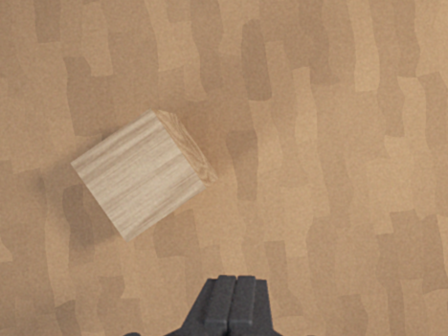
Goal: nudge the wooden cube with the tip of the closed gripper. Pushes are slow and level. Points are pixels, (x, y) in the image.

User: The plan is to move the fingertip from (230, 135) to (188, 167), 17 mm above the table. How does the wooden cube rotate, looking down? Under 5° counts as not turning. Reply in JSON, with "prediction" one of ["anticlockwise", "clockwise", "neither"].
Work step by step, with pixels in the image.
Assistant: In the image, it goes mostly left.
The center of mass is at (153, 171). Projected to the push's height, it's at (158, 169).
The push's line passes below the center of mass.
Pushing left, below the center of mass, turns it clockwise.
Answer: {"prediction": "clockwise"}
